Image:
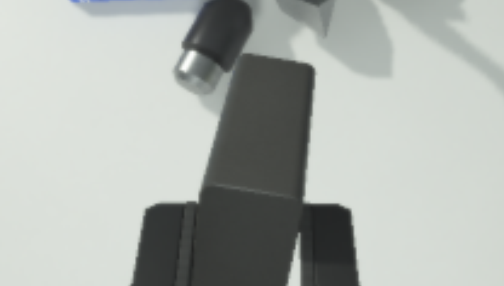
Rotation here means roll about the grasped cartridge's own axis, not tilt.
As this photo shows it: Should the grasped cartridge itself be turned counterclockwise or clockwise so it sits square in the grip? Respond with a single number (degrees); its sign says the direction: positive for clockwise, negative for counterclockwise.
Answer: -8
